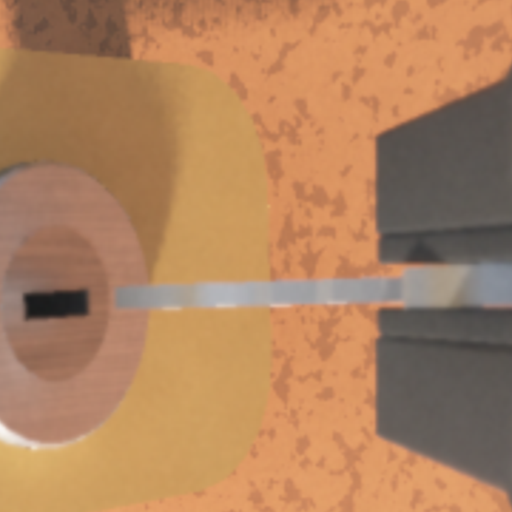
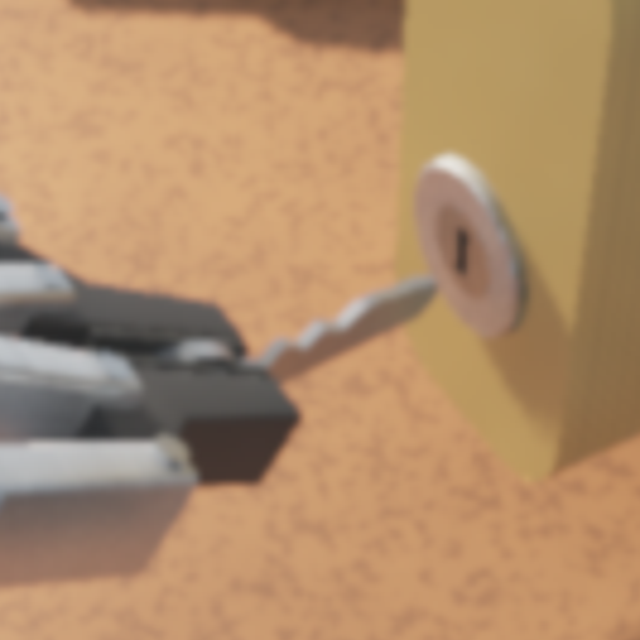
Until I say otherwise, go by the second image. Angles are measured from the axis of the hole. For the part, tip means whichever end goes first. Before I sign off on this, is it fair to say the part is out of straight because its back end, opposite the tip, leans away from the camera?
Yes
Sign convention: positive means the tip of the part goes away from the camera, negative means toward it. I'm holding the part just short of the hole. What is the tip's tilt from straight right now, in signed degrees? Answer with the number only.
-2
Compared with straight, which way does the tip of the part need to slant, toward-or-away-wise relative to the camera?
Away from the camera
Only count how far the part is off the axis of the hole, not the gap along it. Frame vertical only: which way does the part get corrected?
Toward the top
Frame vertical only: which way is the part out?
Toward the bottom
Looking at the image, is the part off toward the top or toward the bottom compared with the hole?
It's off toward the bottom of the image.
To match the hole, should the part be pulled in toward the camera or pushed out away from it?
Pulled in
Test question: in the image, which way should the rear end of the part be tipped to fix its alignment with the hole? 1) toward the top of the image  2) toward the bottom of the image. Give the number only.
1
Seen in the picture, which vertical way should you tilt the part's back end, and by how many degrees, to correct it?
Up, 3°
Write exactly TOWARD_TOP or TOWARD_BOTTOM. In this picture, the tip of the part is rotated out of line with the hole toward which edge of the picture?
TOWARD_TOP
